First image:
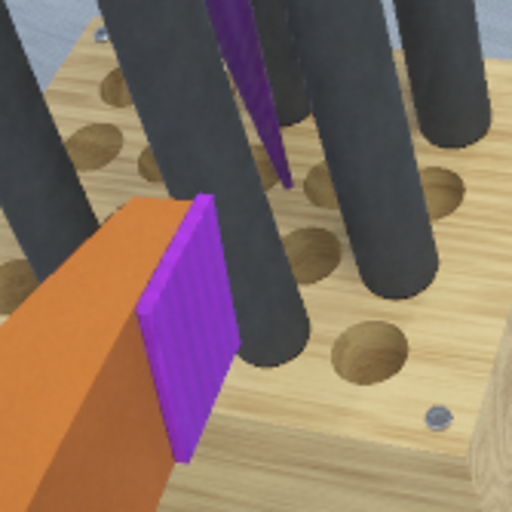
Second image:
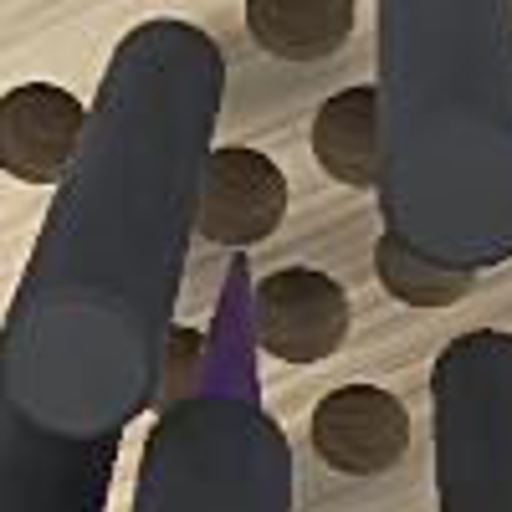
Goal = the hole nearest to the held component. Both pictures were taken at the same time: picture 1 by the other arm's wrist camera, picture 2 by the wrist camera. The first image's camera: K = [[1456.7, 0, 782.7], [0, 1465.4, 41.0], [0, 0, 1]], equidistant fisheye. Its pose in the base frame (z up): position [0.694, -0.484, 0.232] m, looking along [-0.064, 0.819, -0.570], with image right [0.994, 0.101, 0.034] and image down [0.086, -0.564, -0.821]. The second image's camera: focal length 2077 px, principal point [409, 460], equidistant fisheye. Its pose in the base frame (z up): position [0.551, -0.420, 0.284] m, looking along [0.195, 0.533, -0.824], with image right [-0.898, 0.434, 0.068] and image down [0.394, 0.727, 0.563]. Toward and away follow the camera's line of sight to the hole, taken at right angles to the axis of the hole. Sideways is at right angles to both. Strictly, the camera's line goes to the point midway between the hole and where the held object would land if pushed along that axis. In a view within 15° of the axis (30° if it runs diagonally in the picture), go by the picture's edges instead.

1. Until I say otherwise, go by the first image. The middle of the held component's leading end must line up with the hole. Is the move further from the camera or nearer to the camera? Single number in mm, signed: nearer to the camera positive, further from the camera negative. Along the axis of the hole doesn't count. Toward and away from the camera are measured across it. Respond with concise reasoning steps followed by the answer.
The first image: tip at [288, 186], hole at [306, 255]
The second image: tip at [240, 257], hole at [234, 196]
Let g be the gap along the axis, d the offset away from the first image's camera, and s the offset to the right in the first image
s ≈ 0.8 mm
In the first image it looks 11.4 mm out along the axis: 0.67 g + 0.74 d = 11.4
In the second image it looks 1.8 mm across the axis (right is positive): 0.94 d - 0.34 s = 1.8
Solving: g = 14.6 mm, d = 2.2 mm
Answer: +2.2
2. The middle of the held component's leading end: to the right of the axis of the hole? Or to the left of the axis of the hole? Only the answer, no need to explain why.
Right
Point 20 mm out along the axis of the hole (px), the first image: [278, 172]
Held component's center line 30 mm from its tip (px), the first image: [240, 46]
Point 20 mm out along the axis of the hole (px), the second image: [222, 261]
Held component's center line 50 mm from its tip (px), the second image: [216, 462]
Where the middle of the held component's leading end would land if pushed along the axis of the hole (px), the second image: [247, 211]
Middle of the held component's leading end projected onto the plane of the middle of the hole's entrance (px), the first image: [307, 244]
